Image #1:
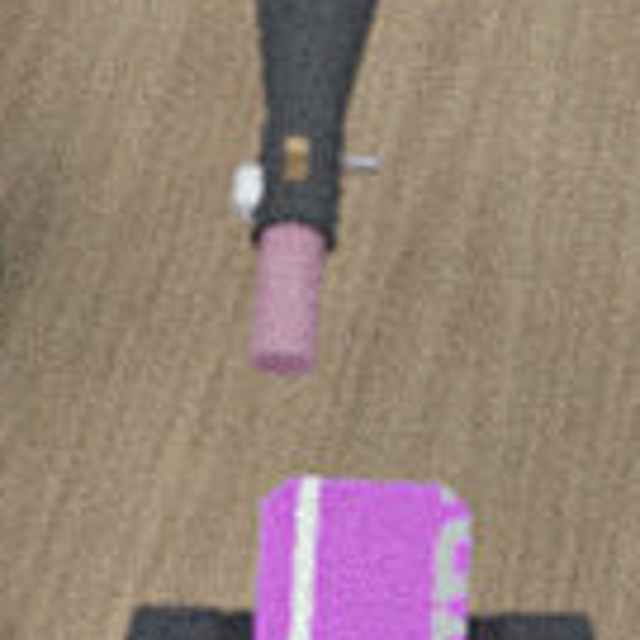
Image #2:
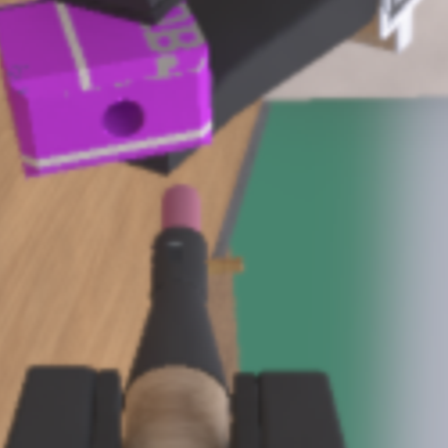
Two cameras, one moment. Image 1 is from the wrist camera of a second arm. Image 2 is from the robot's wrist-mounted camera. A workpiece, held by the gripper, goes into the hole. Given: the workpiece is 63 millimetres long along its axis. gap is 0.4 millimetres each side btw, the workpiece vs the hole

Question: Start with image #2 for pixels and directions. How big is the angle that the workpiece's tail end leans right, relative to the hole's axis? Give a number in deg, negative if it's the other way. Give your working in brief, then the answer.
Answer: Tip at (180, 198)
30 mm back along its center line: (177, 348)
If it were straight, that would be at (238, 343)
The difference has a component of 59.0 px left
At about 8.54 px/mm, that's 59.0 / 8.54 = 6.9 mm
Its tail end leans asin(6.9 / 30) = 13° that way, so its tip points right
=> -13
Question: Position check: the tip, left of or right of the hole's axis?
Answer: right
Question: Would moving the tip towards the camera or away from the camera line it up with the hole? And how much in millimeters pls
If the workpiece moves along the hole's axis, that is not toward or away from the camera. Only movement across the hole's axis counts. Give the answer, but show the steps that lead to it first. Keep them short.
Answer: Image #2: tip at (180, 198), hole at (123, 119)
Image #1: tip at (281, 364), hole at (375, 494)
Let g be the gap along the axis, d the offset away from image #2's camera, and s the offset to the right in image #2
s ≈ 3.4 mm
In image #2 it looks 12.5 mm out along the axis: 0.55 g + 0.84 d - 0.01 s = 12.5
In image #1 it looks 9.9 mm out along the axis: 1.0 g + 0.02 d + 0.08 s = 9.9
Solving: g = 9.5 mm, d = 8.7 mm
=> 8.7 mm towards
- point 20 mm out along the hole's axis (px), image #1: (388, 253)
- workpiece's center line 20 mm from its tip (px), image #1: (302, 142)
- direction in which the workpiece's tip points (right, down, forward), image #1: [-0.08, 0.95, -0.31]
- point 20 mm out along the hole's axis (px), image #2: (154, 203)
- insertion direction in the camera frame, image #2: [-0.20, -0.64, 0.74]
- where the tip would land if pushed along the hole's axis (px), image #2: (165, 160)
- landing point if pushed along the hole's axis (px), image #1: (274, 483)
